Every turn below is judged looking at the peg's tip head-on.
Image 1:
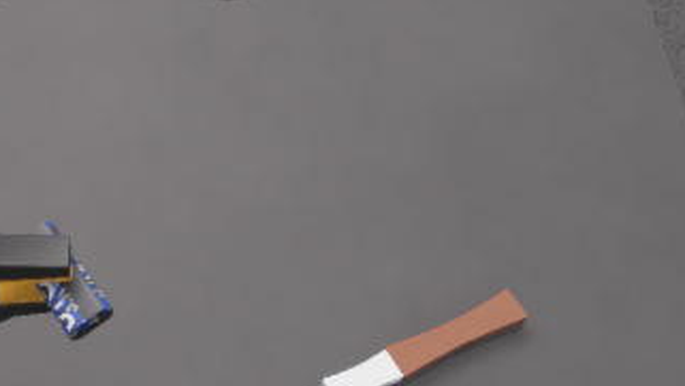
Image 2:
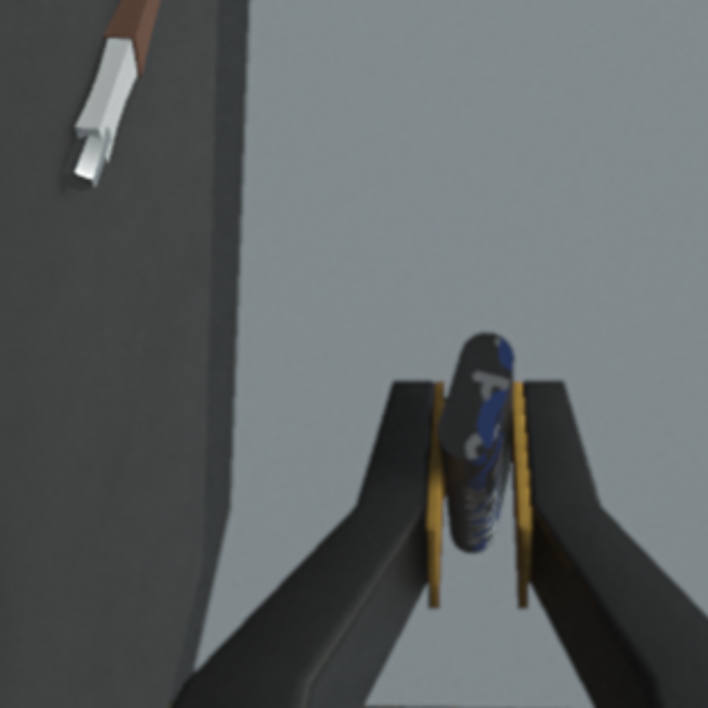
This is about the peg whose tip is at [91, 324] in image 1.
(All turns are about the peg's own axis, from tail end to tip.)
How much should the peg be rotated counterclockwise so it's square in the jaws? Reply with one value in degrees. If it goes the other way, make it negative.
-15
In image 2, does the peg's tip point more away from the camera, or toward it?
away
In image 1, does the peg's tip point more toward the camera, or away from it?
toward
